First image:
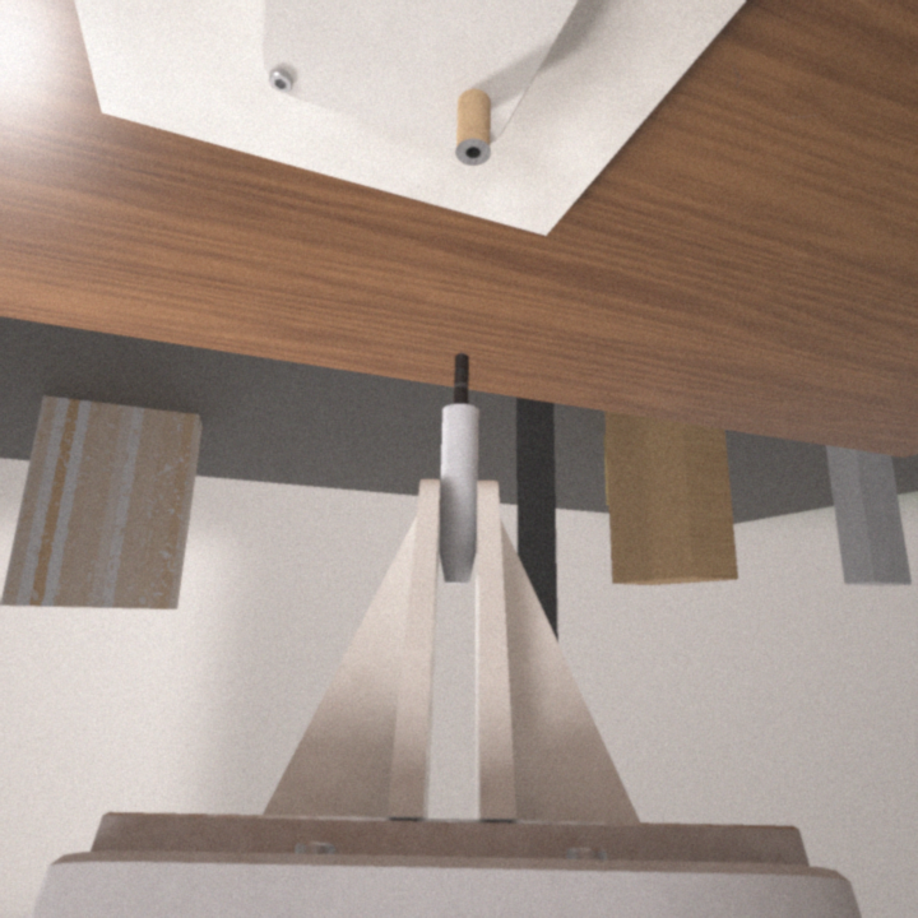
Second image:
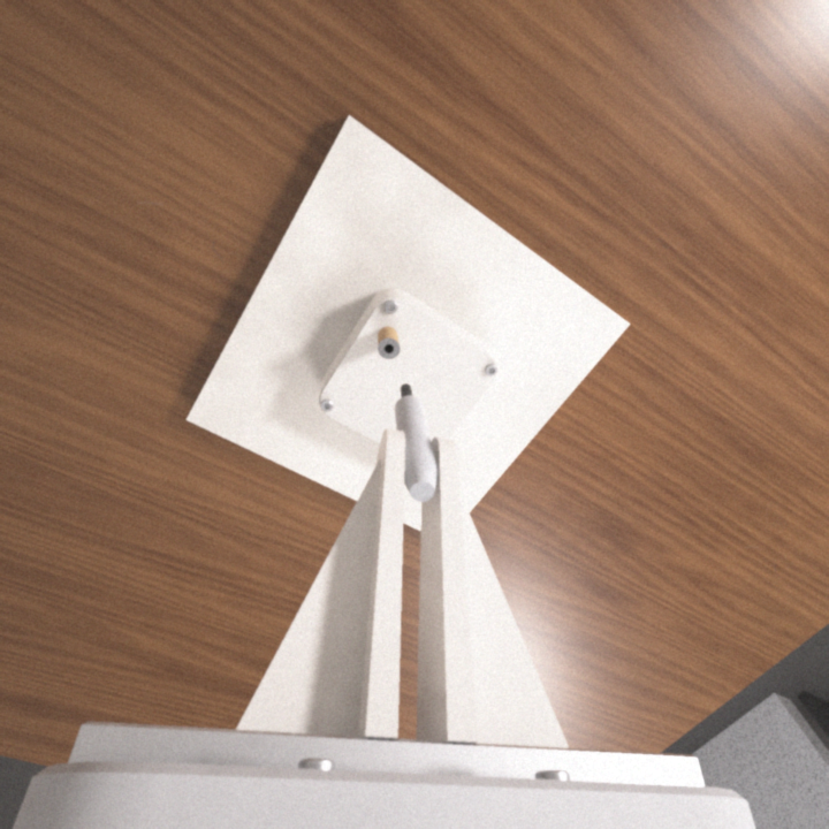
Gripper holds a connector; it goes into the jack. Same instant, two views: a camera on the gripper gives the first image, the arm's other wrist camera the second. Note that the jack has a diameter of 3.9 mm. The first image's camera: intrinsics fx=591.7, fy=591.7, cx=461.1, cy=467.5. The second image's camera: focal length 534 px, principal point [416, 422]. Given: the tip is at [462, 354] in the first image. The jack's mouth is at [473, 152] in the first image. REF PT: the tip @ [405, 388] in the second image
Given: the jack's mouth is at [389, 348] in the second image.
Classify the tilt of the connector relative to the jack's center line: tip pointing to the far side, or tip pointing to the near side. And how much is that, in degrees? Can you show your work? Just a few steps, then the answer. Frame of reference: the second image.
If it were straight, the connector would be seen about 25° from end-on
It's seen about 25° from end-on
Its tail end leans 25 - 25 = 0°
Final answer: 0 degrees

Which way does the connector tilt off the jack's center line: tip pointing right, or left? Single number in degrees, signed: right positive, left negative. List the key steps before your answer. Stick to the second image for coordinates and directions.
Tip at [405, 388]
50 mm back along its center line: [420, 481]
If it were straight, that would be at [420, 481]
The difference has a component of 0.0 px left
At about 4.5 px/mm, that's 0.0 / 4.5 = 0.0 mm
Its tail end leans asin(0.0 / 50) = 0° that way
Final answer: 0

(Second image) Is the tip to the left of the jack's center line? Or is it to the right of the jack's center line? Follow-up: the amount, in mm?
right, 3.9 mm

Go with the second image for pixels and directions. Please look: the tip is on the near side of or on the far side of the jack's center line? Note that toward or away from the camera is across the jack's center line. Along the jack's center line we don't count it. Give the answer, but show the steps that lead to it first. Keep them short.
The second image: tip at [405, 388], jack at [389, 348]
The first image: tip at [462, 354], jack at [473, 152]
Let g be the gap along the axis, d the offset away from the second image's camera, and s the offset to the right in the second image
s ≈ 3.9 mm
In the second image it looks 12.3 mm out along the axis: 0.35 g + 0.94 d - 0.02 s = 12.3
In the first image it looks 42.8 mm out along the axis: 0.74 g - 0.64 d + 0.21 s = 42.8
Solving: g = 51.5 mm, d = -6.0 mm
Final answer: near side
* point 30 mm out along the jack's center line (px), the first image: [471, 258]
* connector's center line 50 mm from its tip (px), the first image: [457, 566]
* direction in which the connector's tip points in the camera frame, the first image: [0.02, -0.97, 0.24]
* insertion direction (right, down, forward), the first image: [0.02, -0.97, 0.24]
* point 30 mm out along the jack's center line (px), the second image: [392, 379]
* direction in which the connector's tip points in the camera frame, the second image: [-0.08, -0.47, 0.88]
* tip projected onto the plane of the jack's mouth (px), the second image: [396, 332]
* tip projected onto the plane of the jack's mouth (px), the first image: [466, 172]

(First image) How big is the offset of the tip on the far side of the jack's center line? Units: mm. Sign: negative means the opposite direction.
7.0
